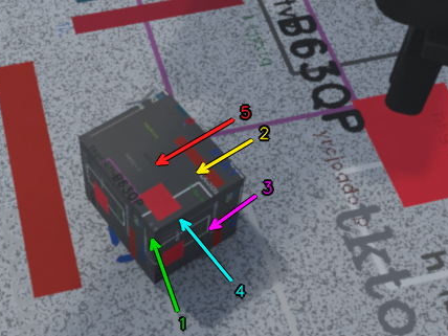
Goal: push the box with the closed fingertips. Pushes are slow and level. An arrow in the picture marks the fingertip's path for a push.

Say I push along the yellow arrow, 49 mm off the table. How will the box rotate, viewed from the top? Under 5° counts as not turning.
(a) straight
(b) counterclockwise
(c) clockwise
c
